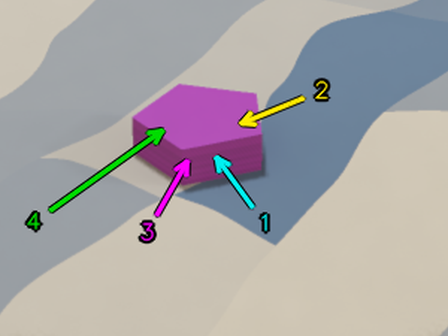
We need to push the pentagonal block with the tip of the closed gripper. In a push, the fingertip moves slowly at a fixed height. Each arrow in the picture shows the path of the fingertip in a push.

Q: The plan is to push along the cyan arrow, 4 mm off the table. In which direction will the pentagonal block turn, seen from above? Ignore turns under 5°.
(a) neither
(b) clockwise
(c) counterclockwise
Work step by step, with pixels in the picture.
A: The push goes from (252, 206) to (217, 158).
In the picture, it goes mostly up.
The center of mass is at (202, 132). Projected to the push's height, it's at (202, 138).
The push's line passes through the center of mass.
Pushing up, through the center of mass, slides it with almost no turn.
Answer: a
